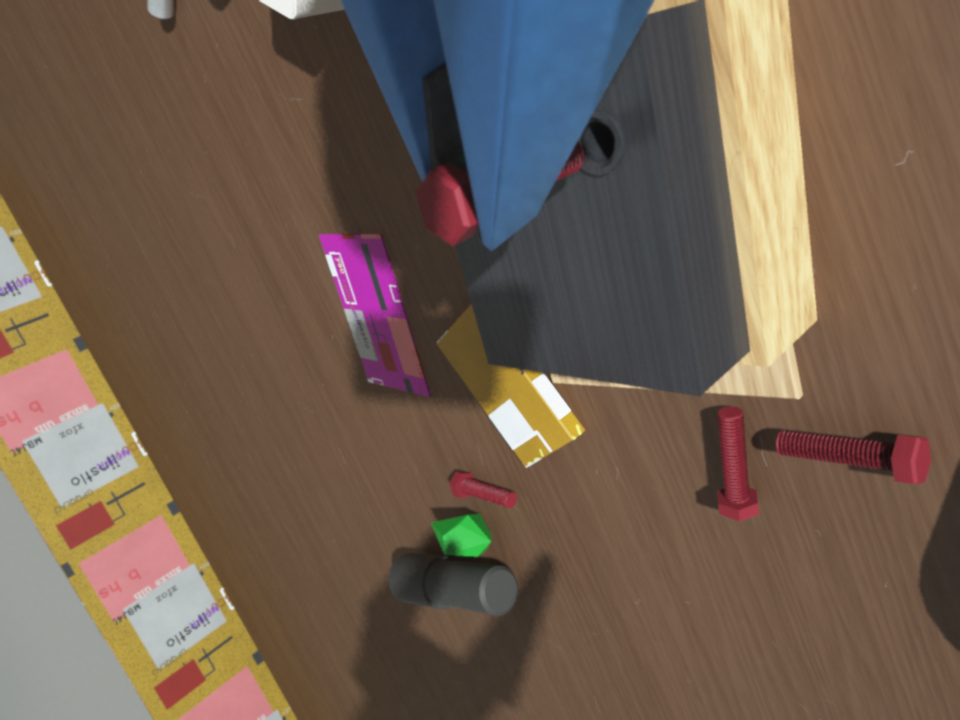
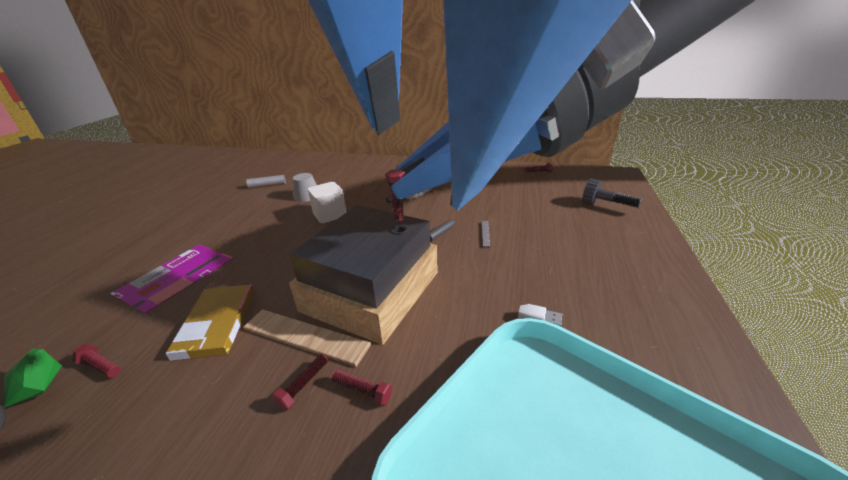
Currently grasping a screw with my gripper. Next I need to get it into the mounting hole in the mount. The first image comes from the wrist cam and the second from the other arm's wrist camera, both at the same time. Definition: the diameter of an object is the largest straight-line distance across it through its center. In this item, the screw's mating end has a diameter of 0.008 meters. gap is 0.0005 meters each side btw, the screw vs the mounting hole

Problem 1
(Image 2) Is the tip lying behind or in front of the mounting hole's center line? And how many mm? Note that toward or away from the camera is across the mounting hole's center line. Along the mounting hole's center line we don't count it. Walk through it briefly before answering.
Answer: Image 2: tip at [398, 218], mounting hole at [399, 228]
Image 1: tip at [570, 153], mounting hole at [594, 143]
Let g be the gap along the axis, d the offset away from image 2's camera, and s the offset to the right in image 2
s ≈ 0.1 mm
In image 2 it looks 7.6 mm out along the axis: 0.86 g + 0.51 d = 7.6
In image 1 it looks -0.1 mm across the axis (down is positive): -0.93 d - 0.36 s = -0.1
Solving: g = 8.8 mm, d = 0.1 mm
Final answer: 0.1 mm behind
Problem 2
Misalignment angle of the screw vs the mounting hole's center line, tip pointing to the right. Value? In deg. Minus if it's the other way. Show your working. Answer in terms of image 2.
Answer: Tip at [398, 218]
30 mm back along its center line: [395, 183]
If it were straight, that would be at [395, 183]
The difference has a component of 0.0 px to the right
At about 1.37 px/mm, that's 0.0 / 1.37 = 0.0 mm
Its back end leans asin(0.0 / 30) = 0° that way
Final answer: 0
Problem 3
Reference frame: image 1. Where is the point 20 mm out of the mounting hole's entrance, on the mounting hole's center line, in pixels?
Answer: [536, 168]
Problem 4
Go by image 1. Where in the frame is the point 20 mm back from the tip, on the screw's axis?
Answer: [507, 180]
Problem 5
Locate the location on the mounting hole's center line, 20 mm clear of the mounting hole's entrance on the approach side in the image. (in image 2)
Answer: [397, 206]
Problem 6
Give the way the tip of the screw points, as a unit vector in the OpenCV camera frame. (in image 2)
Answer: [0.04, 0.84, 0.54]
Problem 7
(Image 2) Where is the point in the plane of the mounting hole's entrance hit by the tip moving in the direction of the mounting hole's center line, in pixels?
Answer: [399, 228]
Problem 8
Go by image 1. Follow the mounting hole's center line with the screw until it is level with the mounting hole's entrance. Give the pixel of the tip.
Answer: [594, 143]
